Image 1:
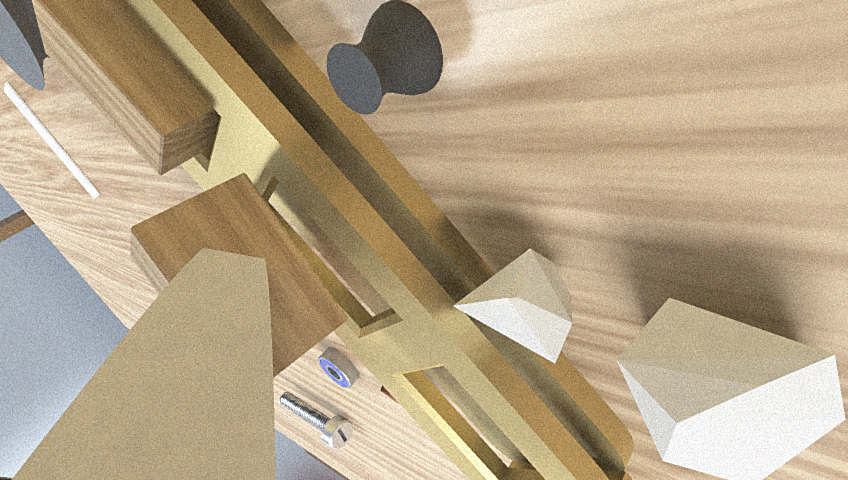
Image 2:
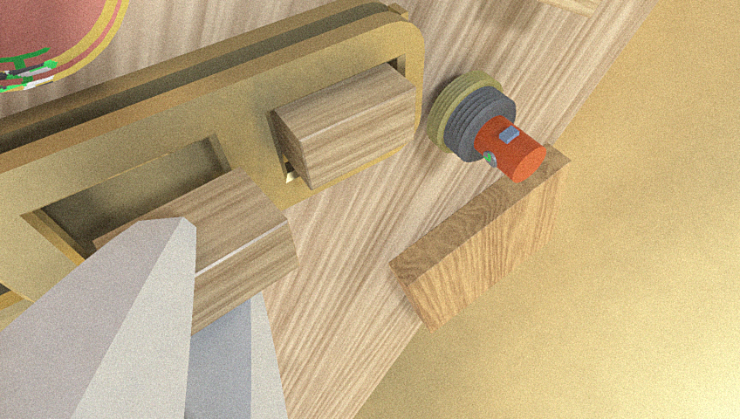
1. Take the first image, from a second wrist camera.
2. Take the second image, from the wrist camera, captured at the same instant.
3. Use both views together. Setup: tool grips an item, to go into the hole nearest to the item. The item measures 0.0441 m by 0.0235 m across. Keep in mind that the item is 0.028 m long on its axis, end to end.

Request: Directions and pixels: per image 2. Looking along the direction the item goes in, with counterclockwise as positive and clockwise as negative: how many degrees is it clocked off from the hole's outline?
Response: -3°
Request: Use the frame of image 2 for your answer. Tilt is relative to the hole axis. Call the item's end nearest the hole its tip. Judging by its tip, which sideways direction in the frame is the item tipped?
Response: Left
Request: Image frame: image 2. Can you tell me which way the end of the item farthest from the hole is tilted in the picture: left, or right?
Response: Right
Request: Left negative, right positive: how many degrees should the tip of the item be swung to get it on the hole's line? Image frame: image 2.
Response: 6°
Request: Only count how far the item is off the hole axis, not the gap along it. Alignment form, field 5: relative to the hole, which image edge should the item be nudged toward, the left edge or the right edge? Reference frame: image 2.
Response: Left edge
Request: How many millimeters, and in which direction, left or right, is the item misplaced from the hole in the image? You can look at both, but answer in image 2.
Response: 6.8 mm, right
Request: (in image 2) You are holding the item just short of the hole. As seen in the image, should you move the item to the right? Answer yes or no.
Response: No
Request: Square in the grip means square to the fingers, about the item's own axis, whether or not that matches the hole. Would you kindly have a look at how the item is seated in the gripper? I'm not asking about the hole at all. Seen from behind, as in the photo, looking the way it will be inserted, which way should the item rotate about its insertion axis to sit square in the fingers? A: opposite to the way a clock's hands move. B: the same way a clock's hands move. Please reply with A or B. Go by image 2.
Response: A
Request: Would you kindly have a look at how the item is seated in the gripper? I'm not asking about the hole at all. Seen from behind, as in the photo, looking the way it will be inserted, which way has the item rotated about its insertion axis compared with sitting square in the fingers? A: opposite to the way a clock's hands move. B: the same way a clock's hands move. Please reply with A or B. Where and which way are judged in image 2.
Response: B
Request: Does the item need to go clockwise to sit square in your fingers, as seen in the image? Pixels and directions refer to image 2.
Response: No
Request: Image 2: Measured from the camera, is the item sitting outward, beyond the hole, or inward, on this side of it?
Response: Outward
